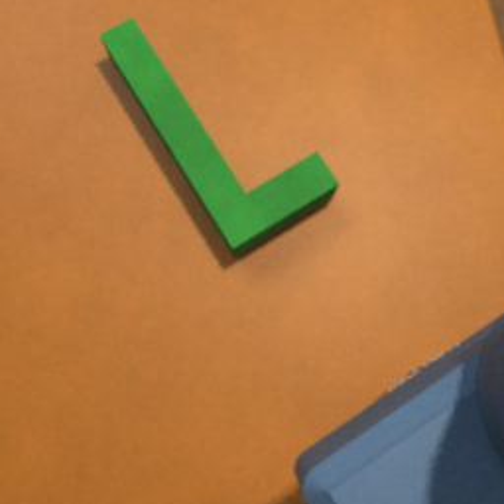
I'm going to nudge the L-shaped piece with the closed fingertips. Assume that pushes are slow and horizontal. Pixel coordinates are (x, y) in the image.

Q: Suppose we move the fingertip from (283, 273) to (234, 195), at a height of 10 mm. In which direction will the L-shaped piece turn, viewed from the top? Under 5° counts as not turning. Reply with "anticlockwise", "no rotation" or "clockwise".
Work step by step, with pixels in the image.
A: In the image, it goes mostly up.
The center of mass is at (207, 149).
The push's line passes through the center of mass.
Pushing up, through the center of mass, slides it with almost no turn.
Answer: no rotation
